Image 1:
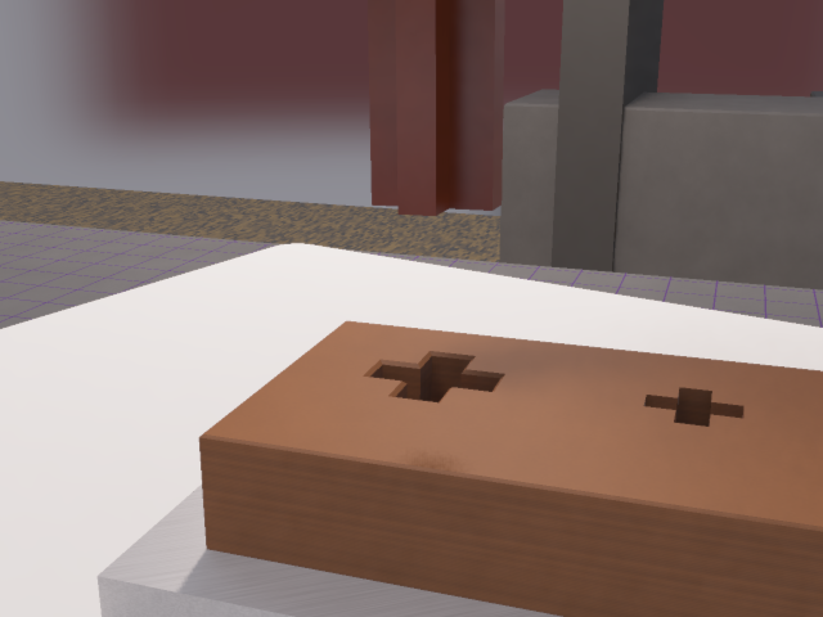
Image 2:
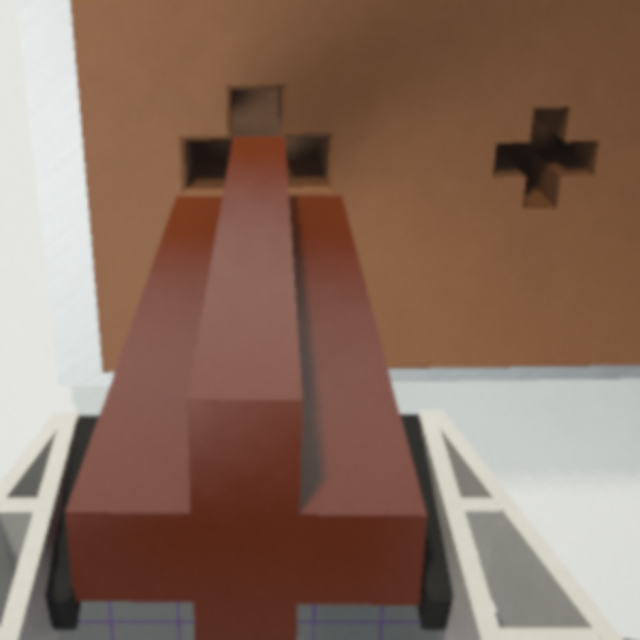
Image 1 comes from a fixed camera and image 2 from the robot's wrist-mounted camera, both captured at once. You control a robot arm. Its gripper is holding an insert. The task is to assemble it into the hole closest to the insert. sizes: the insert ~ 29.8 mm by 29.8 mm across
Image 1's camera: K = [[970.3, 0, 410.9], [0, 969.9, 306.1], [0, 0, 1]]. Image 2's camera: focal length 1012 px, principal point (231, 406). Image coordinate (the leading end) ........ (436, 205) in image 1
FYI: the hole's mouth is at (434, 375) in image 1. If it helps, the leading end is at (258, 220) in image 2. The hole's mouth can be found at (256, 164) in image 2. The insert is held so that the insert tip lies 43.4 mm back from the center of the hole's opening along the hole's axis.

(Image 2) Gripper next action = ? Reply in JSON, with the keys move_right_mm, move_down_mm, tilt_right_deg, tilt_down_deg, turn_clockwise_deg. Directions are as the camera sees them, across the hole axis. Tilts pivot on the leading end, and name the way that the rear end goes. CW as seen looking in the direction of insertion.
{"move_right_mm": 0.0, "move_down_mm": 0.4, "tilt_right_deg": 1, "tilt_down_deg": 2, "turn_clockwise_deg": -1}
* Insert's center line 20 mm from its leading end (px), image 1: (436, 120)
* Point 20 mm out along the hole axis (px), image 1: (435, 299)
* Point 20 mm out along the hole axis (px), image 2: (257, 188)
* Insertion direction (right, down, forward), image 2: [0.01, -0.46, 0.89]
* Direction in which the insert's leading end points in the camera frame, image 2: [0.04, -0.43, 0.90]
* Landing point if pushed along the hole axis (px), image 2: (256, 162)
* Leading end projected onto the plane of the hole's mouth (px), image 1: (434, 374)
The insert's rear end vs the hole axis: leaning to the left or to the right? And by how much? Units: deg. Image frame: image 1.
1° left
